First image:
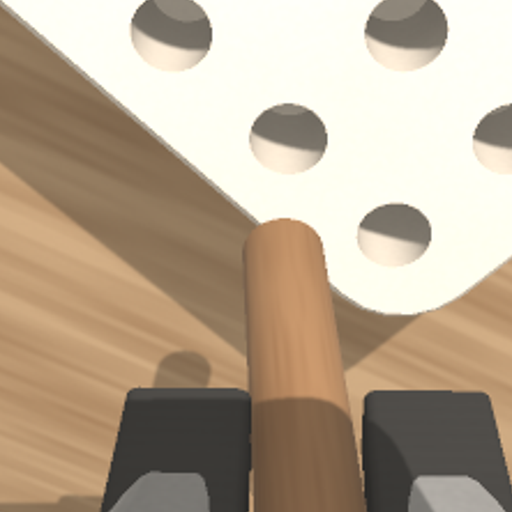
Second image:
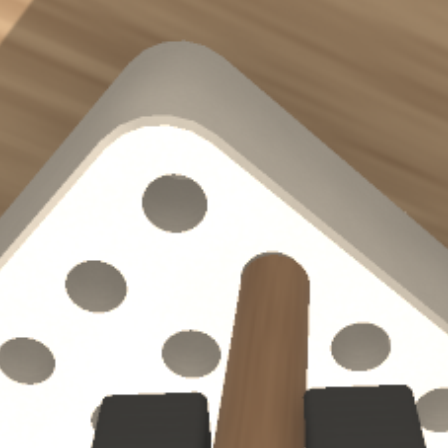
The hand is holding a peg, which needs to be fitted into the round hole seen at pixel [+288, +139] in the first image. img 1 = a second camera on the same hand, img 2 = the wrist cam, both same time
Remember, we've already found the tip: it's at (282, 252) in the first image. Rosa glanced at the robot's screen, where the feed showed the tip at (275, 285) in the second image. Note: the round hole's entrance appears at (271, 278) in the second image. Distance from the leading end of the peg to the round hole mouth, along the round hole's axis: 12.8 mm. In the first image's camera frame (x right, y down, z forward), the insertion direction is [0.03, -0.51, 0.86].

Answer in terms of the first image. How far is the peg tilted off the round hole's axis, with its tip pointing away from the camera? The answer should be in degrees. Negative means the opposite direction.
-2.0
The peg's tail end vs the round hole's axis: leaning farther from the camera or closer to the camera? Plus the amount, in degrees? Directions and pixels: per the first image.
2.0° farther
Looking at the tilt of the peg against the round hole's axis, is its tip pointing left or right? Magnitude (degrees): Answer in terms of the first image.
4.1° left
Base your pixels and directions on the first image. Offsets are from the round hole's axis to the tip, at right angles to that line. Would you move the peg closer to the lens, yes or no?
Yes
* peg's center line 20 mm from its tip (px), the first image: (296, 378)
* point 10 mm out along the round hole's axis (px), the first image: (287, 180)
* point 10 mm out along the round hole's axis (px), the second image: (273, 319)
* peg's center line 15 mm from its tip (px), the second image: (268, 355)
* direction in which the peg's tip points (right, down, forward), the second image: [0.11, -0.48, 0.87]
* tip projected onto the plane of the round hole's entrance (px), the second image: (272, 234)
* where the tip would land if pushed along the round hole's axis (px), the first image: (284, 194)
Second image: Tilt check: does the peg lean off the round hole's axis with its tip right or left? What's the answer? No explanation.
right
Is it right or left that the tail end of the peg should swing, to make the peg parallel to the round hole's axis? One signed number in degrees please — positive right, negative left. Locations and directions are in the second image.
4.1
